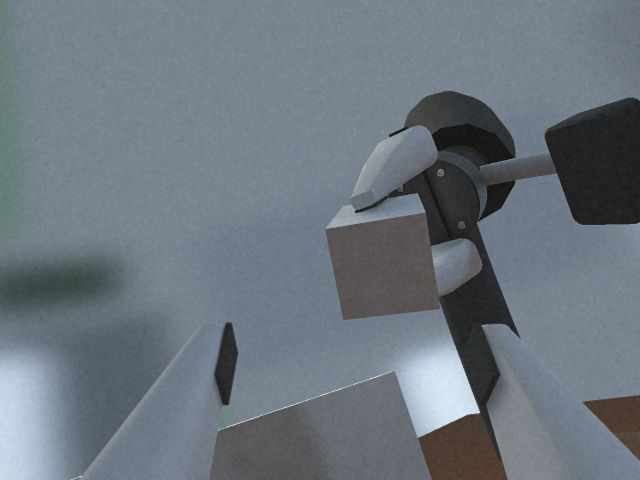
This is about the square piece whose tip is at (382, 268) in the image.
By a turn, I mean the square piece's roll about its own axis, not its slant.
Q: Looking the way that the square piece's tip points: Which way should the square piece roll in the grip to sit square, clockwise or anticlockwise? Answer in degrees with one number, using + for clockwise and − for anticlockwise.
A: 13
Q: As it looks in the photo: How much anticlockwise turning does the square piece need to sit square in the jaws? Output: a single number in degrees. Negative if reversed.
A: 13
